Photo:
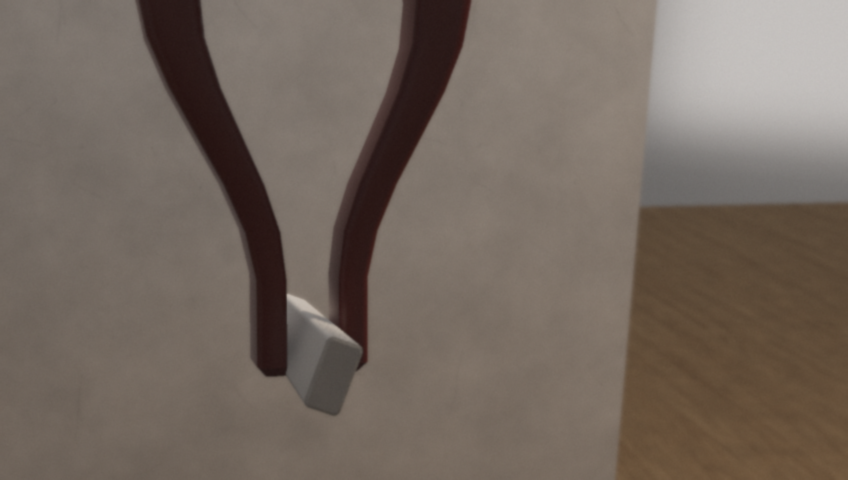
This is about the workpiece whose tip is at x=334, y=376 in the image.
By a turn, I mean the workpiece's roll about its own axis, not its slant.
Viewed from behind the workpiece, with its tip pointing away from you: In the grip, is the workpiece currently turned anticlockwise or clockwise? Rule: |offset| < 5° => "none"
Anticlockwise
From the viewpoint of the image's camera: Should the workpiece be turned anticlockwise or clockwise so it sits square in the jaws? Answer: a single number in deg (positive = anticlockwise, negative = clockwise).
22
